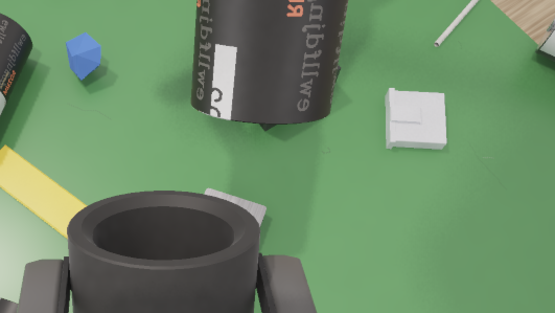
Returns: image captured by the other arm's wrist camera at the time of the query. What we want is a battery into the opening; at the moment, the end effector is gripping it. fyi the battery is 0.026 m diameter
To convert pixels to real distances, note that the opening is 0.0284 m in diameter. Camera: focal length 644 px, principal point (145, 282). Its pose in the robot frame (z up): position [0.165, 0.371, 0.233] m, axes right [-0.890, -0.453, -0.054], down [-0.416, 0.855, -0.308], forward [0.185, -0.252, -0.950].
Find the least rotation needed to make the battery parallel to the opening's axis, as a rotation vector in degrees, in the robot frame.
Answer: [-1, 1, 1]

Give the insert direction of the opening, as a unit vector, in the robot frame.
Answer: [-0.29, 0.63, -0.72]

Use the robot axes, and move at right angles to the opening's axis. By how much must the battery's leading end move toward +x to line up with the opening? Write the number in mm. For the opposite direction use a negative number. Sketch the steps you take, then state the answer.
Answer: Move to the right ≈ -17.6 mm, along [-0.92, -0.39, 0.02]
Move away from the viewer ≈ -6.2 mm, along [0.27, -0.67, -0.69]
x: -17.6 × -0.92 + -6.2 × 0.27 = 14.5 mm
Final answer: 14.5

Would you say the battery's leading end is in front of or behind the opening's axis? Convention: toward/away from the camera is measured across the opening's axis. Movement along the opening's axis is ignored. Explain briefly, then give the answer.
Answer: Tip at (259, 107), opening at (163, 223)
Gap along the axis ≈ 21.6 mm
Pushed straight in, it lands at (251, 214)
Its miss has a component of 12.1 px away from the viewer
Scale that way ≈ 1.93 px/mm
Offset = 12.1 / 1.93 = 6.3 mm
Final answer: Behind

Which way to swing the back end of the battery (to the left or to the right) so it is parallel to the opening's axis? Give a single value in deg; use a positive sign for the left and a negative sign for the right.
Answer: 2

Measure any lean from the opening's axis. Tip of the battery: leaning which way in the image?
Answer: Left

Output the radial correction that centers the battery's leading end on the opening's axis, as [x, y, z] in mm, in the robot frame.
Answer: [14.5, 11.1, 3.9]
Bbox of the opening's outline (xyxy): [91, 197, 235, 254]
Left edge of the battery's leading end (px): (190, 104)
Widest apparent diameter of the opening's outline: 143 px
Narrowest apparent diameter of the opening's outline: 57 px
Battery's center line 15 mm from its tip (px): (268, 22)
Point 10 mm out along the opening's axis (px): (163, 175)
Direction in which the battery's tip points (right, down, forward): [-0.03, 0.88, 0.48]
